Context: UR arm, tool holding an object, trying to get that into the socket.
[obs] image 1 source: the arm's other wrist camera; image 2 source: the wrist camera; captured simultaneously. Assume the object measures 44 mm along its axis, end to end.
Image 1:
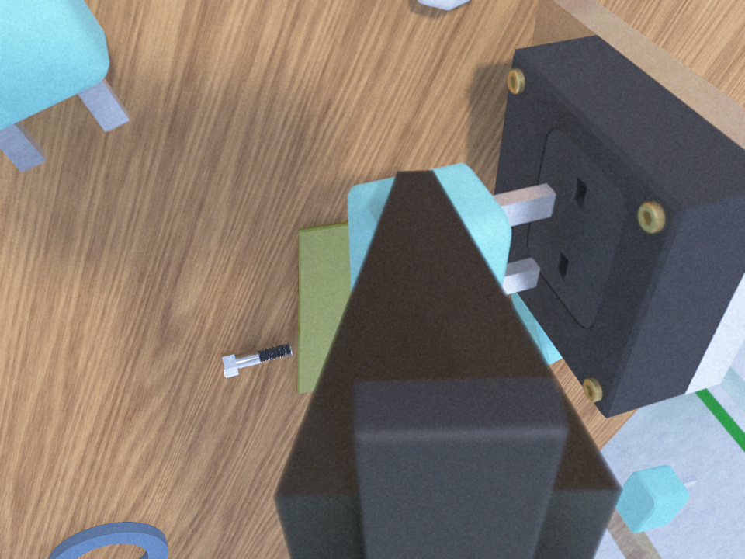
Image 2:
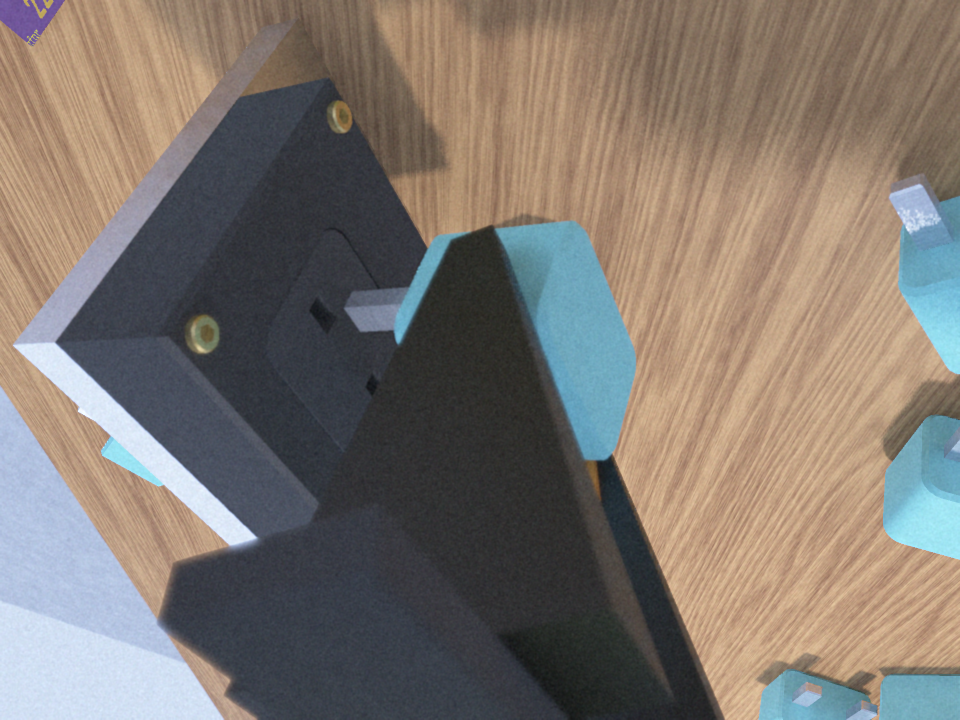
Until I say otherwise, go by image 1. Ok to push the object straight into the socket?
Yes. It's lined up and straight, so guide it straight in.

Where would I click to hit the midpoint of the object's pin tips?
[542, 237]

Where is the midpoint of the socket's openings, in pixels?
[569, 231]

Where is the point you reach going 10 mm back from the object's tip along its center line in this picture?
[504, 246]

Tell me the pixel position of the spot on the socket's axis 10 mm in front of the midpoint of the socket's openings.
[531, 240]

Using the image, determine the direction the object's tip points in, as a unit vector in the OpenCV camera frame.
[0.95, -0.23, 0.23]

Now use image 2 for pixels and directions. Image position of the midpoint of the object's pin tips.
[381, 351]

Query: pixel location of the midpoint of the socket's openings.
[351, 353]

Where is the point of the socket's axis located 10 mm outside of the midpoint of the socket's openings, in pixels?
[394, 351]

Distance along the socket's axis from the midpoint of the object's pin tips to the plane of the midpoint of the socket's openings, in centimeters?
0.71 cm

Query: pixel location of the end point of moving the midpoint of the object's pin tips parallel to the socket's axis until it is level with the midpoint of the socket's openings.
[351, 352]

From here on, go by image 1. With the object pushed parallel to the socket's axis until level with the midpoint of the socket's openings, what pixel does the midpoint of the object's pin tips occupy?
[569, 230]
